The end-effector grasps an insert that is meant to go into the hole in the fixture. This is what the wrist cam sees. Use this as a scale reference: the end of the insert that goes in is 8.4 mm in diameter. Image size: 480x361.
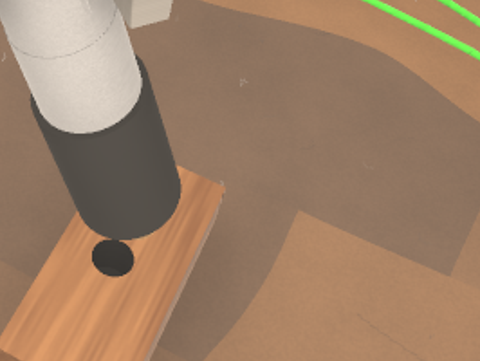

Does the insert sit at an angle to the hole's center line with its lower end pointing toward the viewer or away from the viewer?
Away
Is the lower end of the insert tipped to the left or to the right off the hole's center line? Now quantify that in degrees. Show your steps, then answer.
Lower end at (139, 221)
50 mm back along its center line: (77, 58)
If it were straight, that would be at (184, 38)
The difference has a component of 98.7 px to the left
At about 6.37 px/mm, that's 98.7 / 6.37 = 15.5 mm
Its tail end leans asin(15.5 / 50) = 18° that way, so its lower end points to the right
Final answer: Right, 18°
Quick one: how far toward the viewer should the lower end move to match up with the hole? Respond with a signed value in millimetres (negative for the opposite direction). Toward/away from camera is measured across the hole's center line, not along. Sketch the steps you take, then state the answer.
Lower end at (139, 221), hole at (113, 257)
Gap along the axis ≈ 17.3 mm
Pushed straight in, it lands at (126, 270)
Its miss has a component of 8.2 px toward the viewer
Scale that way ≈ 4.23 px/mm
Offset = 8.2 / 4.23 = 1.9 mm
Final answer: -1.9
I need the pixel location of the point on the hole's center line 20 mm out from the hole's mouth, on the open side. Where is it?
(126, 200)
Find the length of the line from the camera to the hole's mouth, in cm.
20.7 cm
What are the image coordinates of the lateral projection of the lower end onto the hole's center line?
(124, 208)
